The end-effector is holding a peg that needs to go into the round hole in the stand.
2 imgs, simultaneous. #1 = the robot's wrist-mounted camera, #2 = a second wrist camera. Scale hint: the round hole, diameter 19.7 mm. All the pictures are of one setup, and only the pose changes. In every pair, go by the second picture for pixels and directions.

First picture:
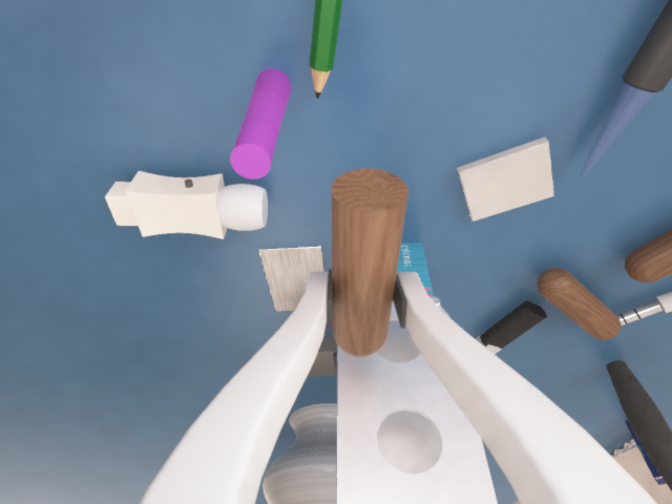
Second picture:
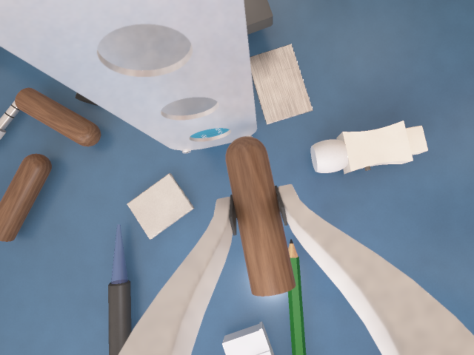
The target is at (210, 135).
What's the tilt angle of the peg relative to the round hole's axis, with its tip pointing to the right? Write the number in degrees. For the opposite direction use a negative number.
0.0
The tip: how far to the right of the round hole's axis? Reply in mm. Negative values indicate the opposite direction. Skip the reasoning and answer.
+14.0
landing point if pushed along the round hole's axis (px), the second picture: (239, 124)

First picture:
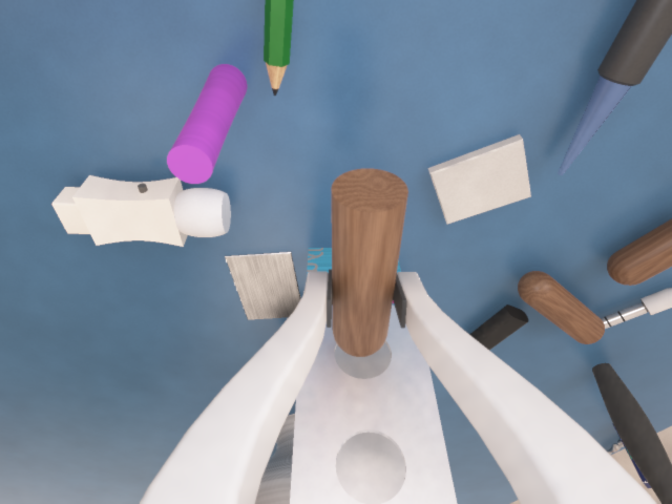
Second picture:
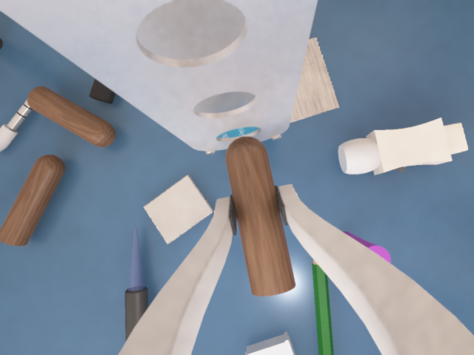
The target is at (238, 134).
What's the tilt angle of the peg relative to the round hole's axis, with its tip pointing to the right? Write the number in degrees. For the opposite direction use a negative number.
0.0
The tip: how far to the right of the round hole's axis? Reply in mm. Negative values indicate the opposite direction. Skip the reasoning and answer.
+1.3
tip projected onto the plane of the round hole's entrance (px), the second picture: (242, 135)

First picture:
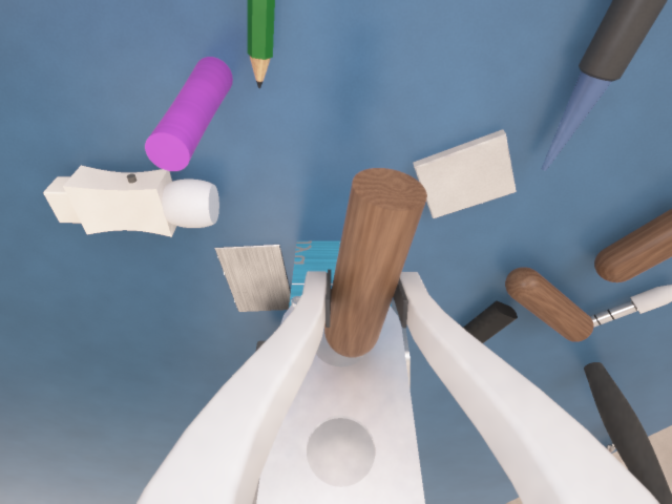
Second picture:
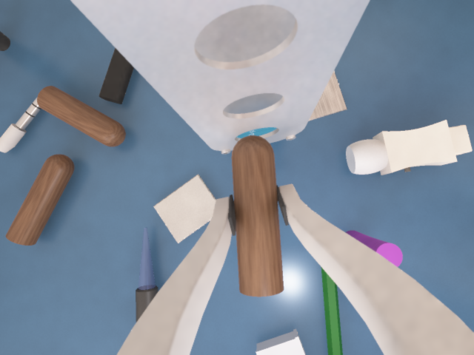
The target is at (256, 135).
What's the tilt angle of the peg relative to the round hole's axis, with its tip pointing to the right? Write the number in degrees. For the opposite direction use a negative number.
+7.9
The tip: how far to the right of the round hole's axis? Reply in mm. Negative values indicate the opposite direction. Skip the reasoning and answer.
-2.4
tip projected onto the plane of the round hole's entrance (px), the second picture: (251, 135)
